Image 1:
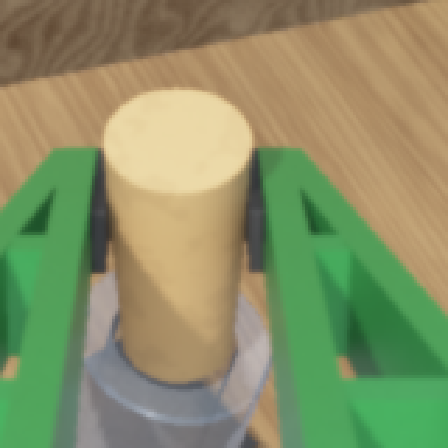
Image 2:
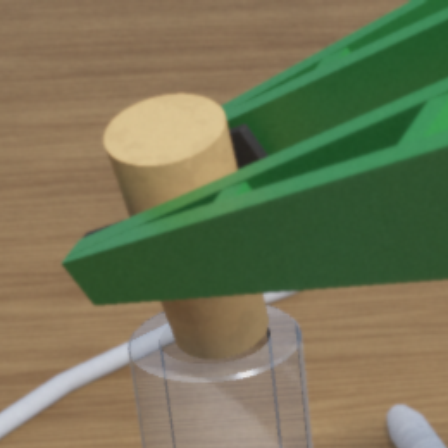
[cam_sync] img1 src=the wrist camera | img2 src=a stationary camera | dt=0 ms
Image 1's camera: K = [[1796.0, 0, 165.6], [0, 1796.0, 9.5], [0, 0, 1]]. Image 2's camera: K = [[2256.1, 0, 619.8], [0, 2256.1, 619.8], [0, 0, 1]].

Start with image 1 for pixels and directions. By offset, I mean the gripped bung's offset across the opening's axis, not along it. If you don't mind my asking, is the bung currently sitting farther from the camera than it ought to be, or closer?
closer

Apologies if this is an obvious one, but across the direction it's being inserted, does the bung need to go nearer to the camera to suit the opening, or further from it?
further

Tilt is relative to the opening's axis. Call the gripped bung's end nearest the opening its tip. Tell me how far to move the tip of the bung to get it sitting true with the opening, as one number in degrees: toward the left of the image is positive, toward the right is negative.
12°
